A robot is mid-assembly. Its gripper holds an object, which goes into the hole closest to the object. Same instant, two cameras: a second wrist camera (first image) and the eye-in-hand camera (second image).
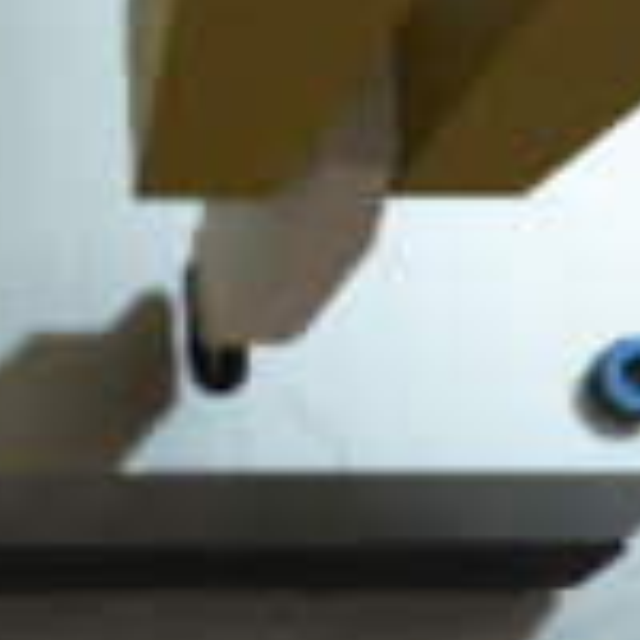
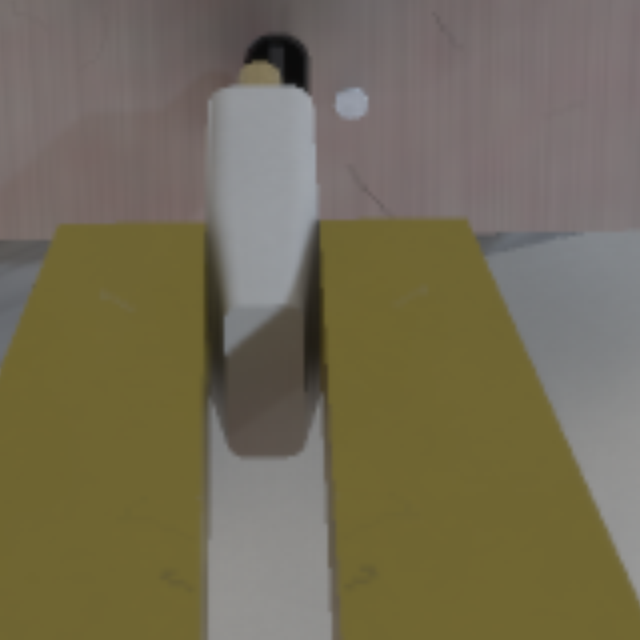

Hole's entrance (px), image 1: (216, 322)
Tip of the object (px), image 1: (214, 286)
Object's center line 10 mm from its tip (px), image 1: (265, 210)
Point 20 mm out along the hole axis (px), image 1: (323, 169)
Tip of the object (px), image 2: (260, 119)
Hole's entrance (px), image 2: (277, 102)
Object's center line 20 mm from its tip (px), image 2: (264, 325)
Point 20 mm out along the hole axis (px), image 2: (282, 301)
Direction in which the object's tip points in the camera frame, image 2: [0.01, -0.46, 0.89]
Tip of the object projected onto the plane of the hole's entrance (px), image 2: (259, 89)
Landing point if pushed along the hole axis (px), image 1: (198, 309)

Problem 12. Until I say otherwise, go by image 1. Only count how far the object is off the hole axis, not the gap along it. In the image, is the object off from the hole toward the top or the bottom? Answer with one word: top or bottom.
top

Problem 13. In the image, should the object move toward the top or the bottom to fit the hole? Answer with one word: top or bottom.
bottom

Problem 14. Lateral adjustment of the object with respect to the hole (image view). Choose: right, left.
Right

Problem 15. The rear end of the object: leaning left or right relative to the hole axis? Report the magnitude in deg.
0°

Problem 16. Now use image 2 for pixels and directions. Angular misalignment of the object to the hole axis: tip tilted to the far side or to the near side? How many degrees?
0°
